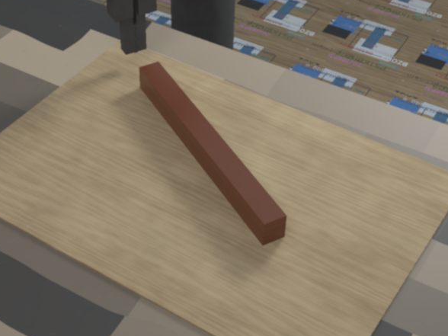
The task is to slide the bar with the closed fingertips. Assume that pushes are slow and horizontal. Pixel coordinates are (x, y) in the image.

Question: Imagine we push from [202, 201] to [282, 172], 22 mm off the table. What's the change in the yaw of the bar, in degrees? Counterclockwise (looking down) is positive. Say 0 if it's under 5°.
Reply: 25
